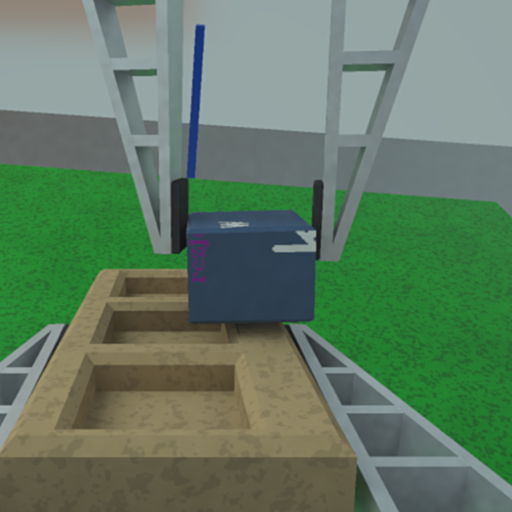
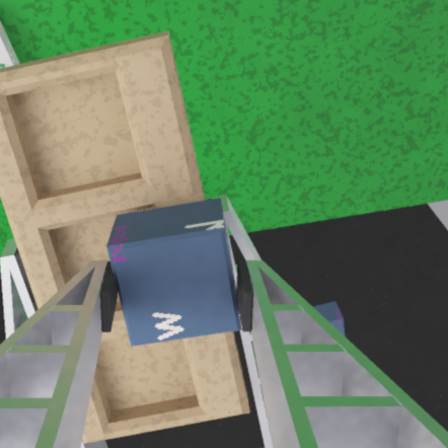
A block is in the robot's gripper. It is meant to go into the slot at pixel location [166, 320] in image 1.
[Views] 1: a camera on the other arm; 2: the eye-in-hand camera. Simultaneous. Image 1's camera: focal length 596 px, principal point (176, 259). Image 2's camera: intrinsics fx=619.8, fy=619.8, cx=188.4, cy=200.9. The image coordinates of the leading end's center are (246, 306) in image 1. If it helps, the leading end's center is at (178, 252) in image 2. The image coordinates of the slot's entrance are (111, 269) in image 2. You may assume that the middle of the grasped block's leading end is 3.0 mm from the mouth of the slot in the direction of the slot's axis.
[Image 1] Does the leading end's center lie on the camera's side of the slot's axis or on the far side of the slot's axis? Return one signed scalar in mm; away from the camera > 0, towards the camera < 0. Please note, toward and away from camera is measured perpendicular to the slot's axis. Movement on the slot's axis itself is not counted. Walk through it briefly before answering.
Image 1: leading end at (246, 306), slot at (166, 320)
Image 2: leading end at (178, 252), slot at (111, 269)
Let g be the gap along the axis, d the offset away from image 1's camera, and s the offset to the right in image 1
s ≈ 19.8 mm
In image 1 it looks 3.4 mm out along the axis: 0.95 g + 0.31 d - 0.02 s = 3.4
In image 2 it looks -8.2 mm out along the axis: 0.45 g - 0.82 d - 0.35 s = -8.2
Solving: g = 3.0 mm, d = 3.2 mm
Answer: 3.2

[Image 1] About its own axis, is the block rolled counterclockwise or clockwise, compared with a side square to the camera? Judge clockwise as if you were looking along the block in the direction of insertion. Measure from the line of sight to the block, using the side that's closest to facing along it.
counterclockwise

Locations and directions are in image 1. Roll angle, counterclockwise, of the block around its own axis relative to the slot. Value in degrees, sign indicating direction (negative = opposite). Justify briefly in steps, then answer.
Across its leading end, its midline runs from (193, 307) to (299, 305)
Matched to the slot, that would run from (193, 307) to (299, 304)
So it's rolled about 2° clockwise
Answer: -2

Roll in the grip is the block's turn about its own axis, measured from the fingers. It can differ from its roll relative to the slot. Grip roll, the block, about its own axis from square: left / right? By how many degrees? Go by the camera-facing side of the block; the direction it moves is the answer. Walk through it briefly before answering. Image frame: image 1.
Across its leading end, its midline runs from (193, 307) to (299, 305)
Square in the fingers, that would run from (194, 304) to (300, 308)
So it's rolled about 11° right
Answer: right, 11°

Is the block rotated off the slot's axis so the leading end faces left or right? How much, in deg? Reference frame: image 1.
right, 2°

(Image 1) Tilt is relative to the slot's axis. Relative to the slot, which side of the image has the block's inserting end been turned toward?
Right
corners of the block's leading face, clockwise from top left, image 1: (193, 293), (291, 291), (309, 321), (193, 324)
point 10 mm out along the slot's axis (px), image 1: (166, 281)
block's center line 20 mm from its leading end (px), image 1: (245, 226)
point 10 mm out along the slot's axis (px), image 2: (107, 285)
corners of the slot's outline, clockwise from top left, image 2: (46, 232), (149, 211), (172, 303), (75, 323)
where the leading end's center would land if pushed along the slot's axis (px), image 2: (178, 247)
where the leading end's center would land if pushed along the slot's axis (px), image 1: (246, 317)
